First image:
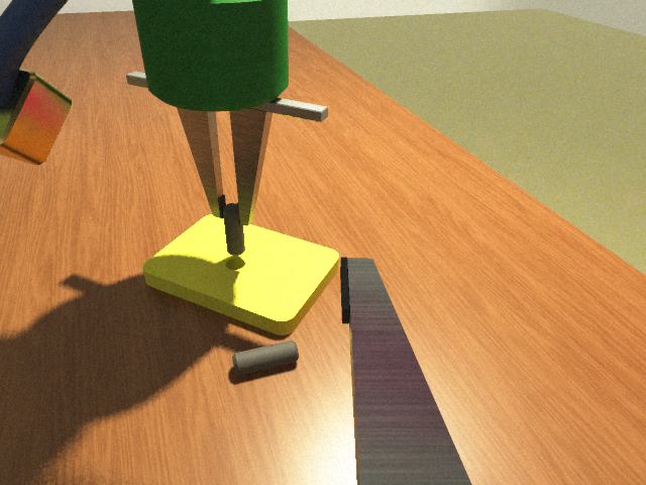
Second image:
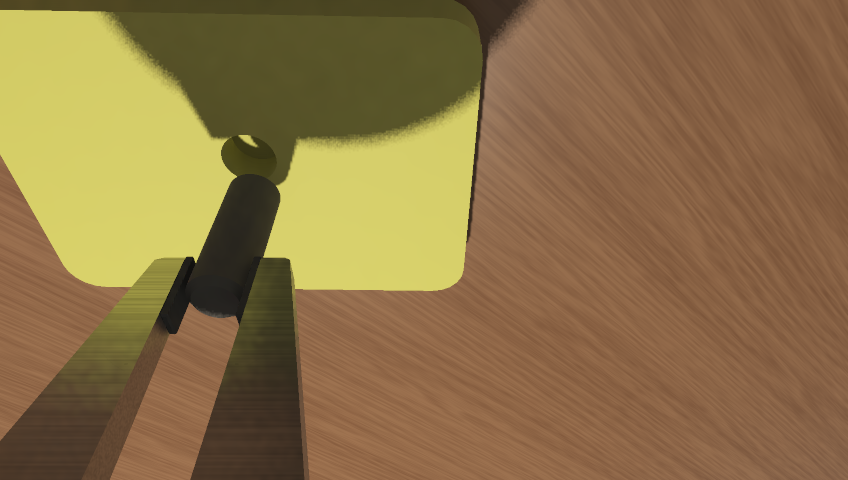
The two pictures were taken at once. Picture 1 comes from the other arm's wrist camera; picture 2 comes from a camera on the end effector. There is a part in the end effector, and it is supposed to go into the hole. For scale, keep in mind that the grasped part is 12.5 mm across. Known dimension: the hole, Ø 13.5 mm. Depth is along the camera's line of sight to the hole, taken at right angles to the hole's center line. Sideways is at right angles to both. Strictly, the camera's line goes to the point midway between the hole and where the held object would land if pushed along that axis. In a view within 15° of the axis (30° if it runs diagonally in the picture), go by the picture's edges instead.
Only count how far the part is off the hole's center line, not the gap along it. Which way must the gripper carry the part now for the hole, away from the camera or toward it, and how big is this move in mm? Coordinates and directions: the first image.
Toward the camera, 5.5 mm.

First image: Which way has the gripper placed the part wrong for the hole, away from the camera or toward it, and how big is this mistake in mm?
Away from the camera, 5.5 mm.

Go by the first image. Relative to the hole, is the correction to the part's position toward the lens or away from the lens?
Toward the lens

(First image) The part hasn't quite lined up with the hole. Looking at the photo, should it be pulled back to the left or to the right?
It should be pulled back to the left.

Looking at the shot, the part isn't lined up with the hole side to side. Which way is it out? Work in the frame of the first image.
Right
